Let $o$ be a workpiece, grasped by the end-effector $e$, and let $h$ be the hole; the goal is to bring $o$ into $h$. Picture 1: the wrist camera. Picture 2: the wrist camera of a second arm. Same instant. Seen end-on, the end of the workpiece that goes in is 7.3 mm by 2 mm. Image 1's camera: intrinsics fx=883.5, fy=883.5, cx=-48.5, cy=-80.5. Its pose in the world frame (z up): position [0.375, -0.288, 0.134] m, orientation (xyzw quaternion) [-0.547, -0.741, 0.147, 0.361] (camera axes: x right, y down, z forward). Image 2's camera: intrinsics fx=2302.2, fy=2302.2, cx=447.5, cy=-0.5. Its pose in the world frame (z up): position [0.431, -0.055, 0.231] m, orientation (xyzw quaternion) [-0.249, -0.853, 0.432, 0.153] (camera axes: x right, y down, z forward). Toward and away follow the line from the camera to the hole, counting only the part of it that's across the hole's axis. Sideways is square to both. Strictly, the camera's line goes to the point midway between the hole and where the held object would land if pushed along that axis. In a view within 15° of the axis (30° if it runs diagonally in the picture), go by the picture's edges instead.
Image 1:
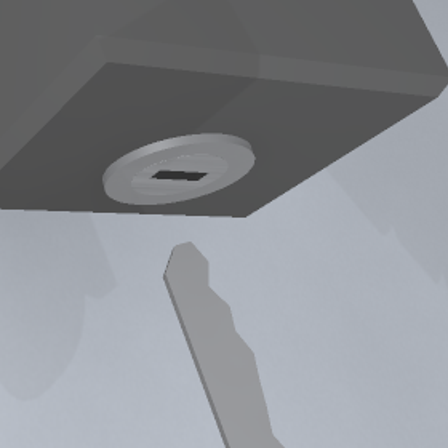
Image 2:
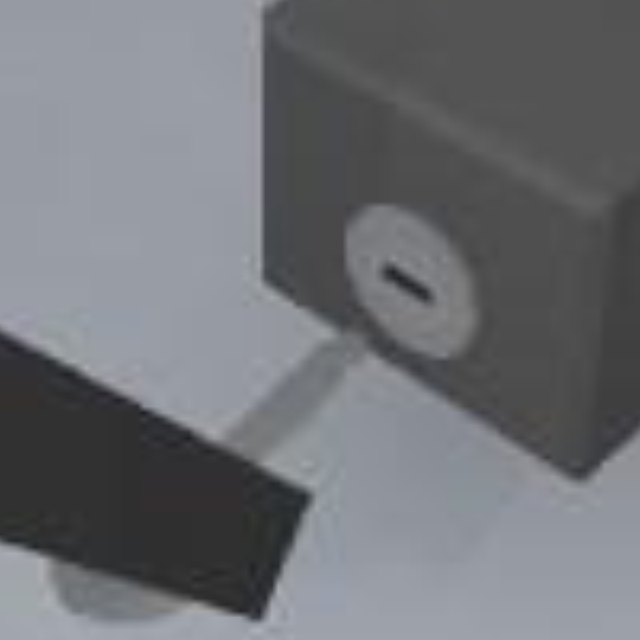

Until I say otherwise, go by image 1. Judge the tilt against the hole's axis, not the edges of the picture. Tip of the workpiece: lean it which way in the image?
Right

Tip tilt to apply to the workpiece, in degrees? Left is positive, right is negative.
-6°

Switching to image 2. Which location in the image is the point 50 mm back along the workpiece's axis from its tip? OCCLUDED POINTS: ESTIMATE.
[91, 608]

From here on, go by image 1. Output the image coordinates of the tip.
[181, 245]

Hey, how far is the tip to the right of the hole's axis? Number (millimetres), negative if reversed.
-2

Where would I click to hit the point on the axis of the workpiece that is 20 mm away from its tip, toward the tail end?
[245, 411]

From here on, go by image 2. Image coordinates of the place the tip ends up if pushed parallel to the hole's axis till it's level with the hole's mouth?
[405, 303]

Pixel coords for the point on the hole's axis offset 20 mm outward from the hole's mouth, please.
[295, 370]

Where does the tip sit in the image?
[359, 338]

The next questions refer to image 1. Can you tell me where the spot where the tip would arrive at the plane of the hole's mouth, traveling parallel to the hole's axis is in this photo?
[164, 185]

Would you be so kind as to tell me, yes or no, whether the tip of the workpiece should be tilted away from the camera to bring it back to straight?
Yes

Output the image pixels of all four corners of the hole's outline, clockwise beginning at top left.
[148, 178], [159, 169], [209, 172], [197, 180]

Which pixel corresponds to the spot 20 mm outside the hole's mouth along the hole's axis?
[224, 331]

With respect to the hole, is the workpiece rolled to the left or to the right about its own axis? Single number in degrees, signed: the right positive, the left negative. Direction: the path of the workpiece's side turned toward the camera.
-23

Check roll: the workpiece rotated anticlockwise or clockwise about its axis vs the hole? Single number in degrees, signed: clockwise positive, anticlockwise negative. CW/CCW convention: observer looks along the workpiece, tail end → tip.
-23

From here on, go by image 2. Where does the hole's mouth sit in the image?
[407, 284]

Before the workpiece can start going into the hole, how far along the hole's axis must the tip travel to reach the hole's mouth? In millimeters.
8 mm

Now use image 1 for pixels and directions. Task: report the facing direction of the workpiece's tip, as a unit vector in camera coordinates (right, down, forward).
[-0.24, -0.79, 0.57]

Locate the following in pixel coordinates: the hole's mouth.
[179, 175]
